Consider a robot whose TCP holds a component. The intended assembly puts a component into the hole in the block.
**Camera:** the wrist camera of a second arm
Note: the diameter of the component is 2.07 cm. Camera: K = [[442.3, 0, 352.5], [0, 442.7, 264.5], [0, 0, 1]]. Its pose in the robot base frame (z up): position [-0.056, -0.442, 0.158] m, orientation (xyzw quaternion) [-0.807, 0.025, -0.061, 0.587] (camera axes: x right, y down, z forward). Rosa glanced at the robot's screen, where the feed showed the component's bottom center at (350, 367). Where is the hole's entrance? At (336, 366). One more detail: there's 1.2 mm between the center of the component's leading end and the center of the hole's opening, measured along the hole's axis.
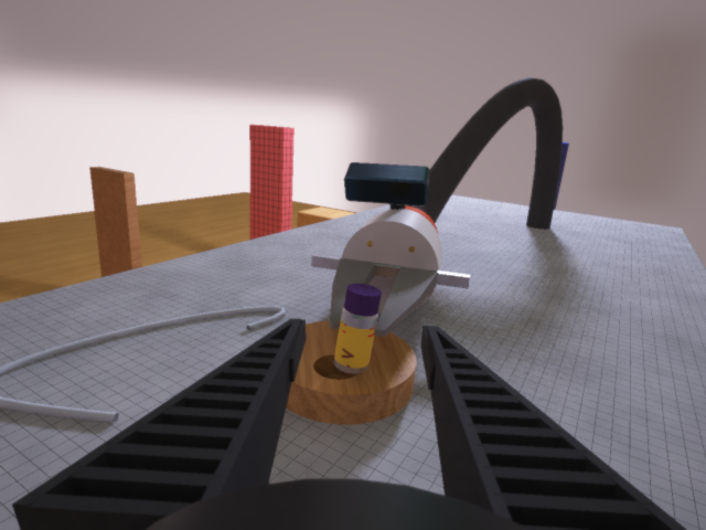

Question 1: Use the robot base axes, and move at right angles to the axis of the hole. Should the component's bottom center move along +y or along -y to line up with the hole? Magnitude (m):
+y, 0.003 m
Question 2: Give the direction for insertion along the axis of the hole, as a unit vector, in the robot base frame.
[0.00, 0.00, -1.00]
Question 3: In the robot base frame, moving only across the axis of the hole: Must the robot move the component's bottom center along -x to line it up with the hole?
Yes
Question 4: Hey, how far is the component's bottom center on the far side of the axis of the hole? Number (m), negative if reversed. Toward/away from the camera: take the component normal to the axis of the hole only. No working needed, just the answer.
-0.002
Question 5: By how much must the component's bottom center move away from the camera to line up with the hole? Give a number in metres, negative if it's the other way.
0.002
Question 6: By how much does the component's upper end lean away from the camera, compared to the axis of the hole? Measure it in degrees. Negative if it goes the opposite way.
1.2
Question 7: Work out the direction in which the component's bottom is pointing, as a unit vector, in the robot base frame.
[-0.10, -0.01, -1.00]
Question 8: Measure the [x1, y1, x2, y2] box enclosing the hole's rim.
[313, 354, 360, 379]
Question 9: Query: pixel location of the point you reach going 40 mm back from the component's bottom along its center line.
(361, 305)
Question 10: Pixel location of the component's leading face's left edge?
(336, 365)
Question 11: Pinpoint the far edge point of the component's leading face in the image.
(350, 360)
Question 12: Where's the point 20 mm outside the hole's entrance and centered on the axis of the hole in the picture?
(338, 336)
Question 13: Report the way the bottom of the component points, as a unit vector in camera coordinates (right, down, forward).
[-0.16, 0.95, 0.28]
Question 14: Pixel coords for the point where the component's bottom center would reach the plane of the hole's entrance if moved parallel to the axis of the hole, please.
(350, 369)
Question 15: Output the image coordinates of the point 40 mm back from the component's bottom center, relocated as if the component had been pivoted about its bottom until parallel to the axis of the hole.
(355, 305)
